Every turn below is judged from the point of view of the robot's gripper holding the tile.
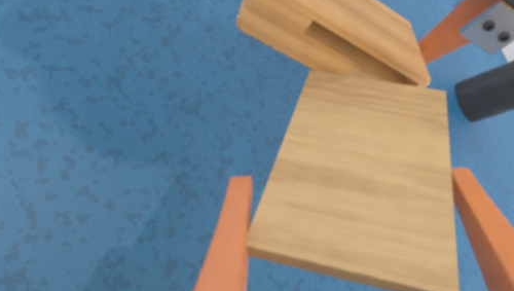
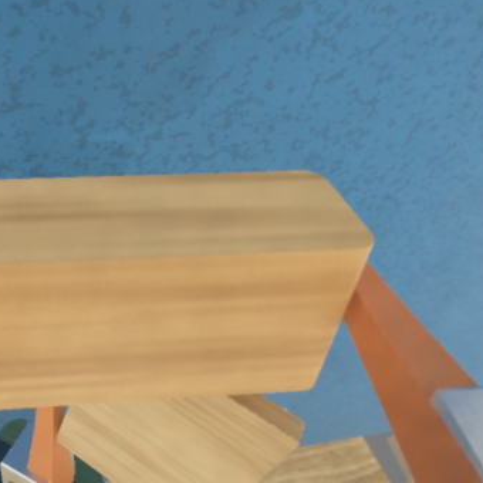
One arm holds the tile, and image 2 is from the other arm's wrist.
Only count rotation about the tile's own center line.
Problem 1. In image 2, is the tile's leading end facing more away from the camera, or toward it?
Toward
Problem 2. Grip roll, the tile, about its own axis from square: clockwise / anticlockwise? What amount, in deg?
Anticlockwise, 1 degree
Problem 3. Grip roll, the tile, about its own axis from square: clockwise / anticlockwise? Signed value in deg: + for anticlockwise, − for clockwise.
1
